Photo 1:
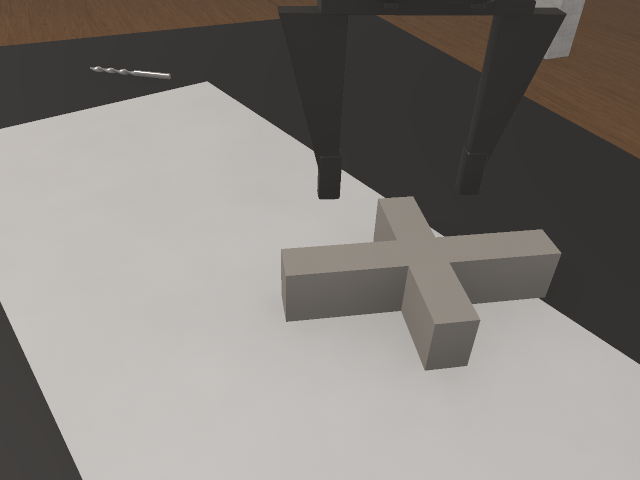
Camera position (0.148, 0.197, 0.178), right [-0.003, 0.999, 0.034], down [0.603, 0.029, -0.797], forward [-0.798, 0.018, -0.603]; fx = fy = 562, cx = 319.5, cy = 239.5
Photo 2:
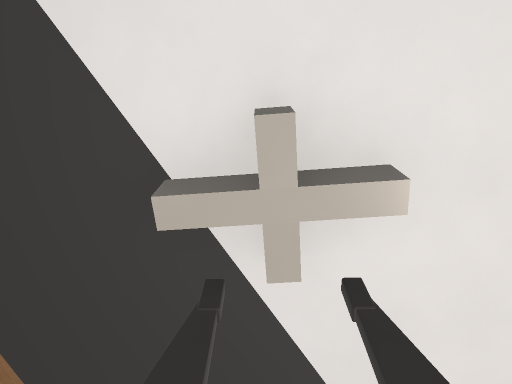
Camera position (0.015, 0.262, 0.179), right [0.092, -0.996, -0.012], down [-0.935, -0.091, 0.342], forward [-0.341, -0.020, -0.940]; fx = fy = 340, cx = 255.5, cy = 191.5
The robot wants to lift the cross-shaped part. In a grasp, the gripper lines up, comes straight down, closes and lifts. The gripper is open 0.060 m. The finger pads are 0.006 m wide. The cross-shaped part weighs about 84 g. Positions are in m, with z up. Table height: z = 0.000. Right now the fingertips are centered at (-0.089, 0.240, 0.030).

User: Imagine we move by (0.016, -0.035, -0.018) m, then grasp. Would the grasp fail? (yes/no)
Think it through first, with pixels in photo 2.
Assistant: Open fingertips: (292, 246) and (401, 245)
Their height above the table: 0.012 m
Way in: a finger hits the cross-shaped part at (293, 254).
Answer: yes

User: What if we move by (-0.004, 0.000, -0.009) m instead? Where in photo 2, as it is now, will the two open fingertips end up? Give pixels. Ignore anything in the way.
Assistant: (226, 280) and (336, 279)

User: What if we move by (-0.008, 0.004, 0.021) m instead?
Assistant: (211, 325) and (339, 324)

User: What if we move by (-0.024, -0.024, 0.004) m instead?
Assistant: (266, 331) and (379, 330)

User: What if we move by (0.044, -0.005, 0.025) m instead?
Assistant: (238, 232) and (387, 230)
